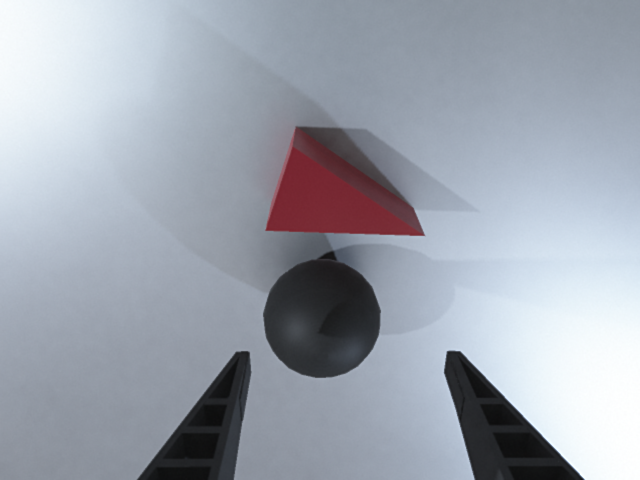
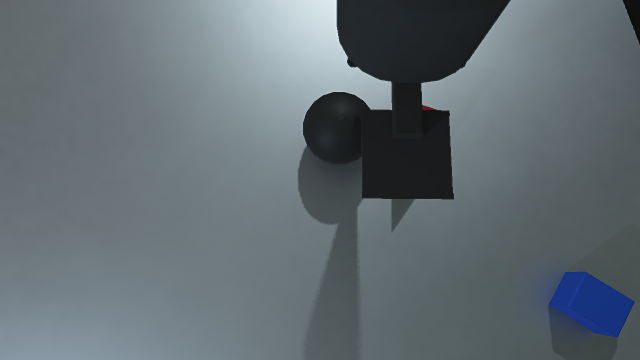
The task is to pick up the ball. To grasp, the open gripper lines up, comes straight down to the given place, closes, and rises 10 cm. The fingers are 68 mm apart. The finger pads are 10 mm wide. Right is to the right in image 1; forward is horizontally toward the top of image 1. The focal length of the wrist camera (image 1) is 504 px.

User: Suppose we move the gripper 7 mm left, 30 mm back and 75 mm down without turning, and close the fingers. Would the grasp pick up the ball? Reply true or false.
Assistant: true
